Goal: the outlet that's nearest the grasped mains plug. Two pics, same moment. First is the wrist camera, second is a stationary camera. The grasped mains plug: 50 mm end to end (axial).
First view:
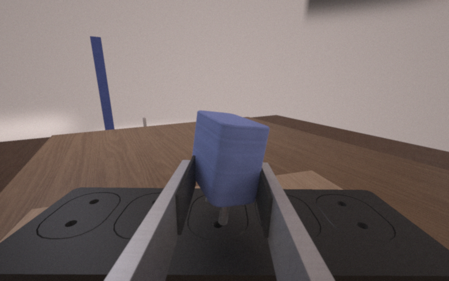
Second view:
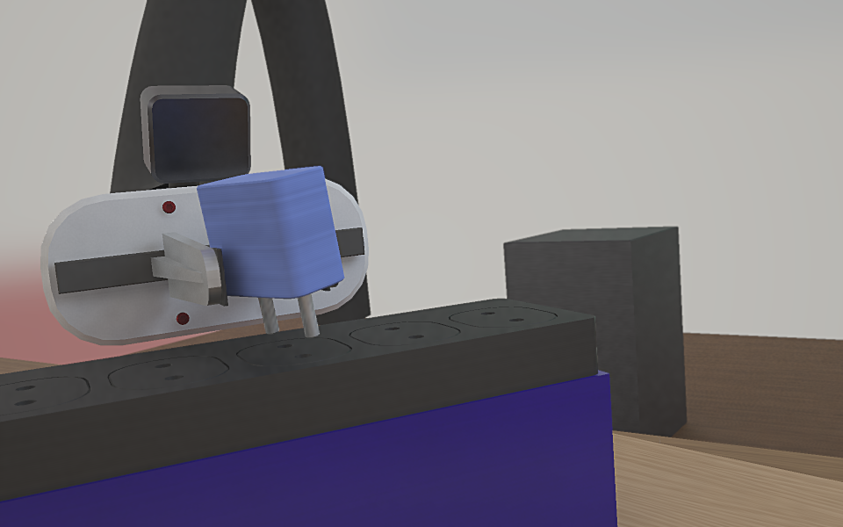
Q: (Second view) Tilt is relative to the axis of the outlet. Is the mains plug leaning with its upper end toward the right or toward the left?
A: Its upper end is leaning toward the left.
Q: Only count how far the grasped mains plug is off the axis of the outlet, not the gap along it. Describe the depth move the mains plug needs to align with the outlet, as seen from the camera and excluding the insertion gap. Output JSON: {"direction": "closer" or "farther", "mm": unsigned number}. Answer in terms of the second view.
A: {"direction": "closer", "mm": 5}
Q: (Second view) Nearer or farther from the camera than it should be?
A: farther
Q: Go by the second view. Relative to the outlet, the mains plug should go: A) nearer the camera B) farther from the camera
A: A
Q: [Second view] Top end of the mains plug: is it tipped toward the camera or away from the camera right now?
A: toward
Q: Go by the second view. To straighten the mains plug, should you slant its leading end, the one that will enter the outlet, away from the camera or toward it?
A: toward
